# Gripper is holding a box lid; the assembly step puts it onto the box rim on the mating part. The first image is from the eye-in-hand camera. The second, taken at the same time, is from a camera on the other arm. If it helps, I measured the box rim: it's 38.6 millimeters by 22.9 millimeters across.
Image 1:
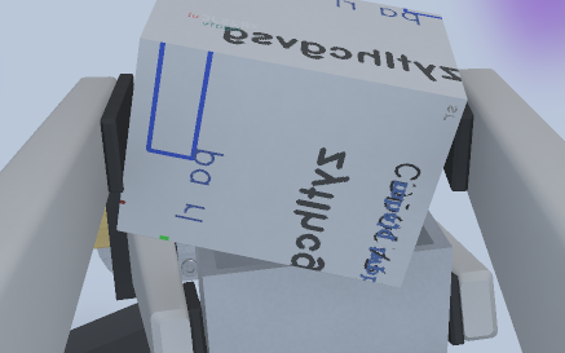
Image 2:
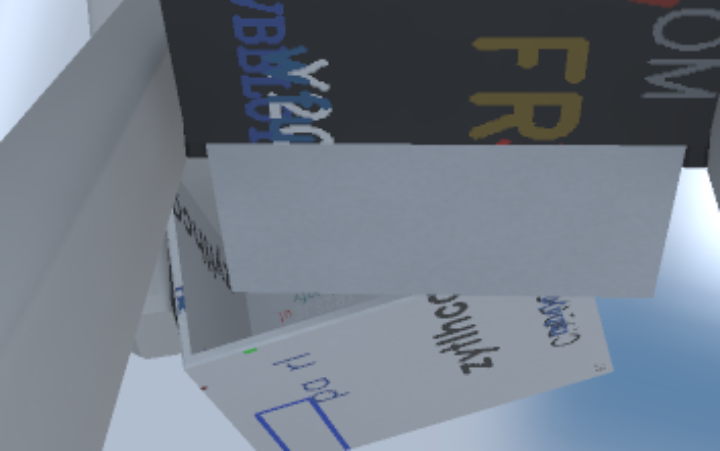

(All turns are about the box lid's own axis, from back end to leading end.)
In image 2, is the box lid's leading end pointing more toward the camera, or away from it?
Toward
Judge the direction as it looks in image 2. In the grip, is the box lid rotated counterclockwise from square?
Yes
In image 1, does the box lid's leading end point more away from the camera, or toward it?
Away
